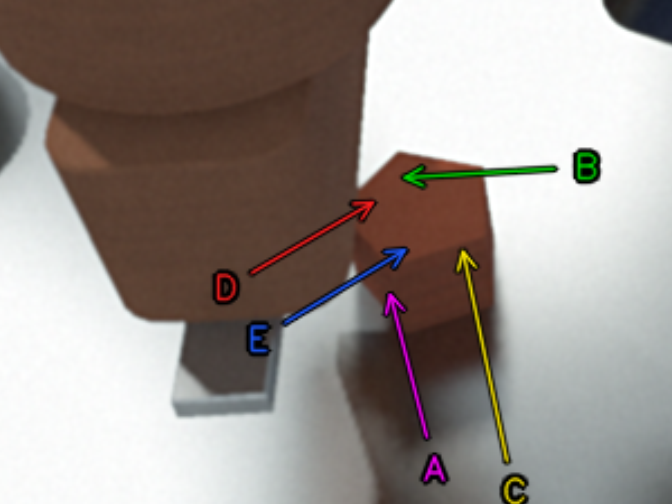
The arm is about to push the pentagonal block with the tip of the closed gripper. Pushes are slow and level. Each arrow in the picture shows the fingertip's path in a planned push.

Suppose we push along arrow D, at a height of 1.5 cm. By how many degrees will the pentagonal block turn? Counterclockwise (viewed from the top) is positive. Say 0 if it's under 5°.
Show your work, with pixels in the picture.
The push goes from (251, 273) to (372, 202).
In the picture, it goes mostly right.
The center of mass is at (426, 238). Projected to the push's height, it's at (425, 232).
The push's line passes above the center of mass.
Pushing right, above the center of mass, turns it clockwise.
Answer: -23
